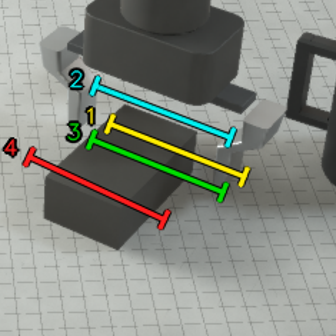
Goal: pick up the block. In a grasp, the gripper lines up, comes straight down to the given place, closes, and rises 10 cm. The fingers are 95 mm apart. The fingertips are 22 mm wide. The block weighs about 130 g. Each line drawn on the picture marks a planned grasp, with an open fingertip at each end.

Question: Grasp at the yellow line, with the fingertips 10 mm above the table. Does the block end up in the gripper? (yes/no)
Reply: yes
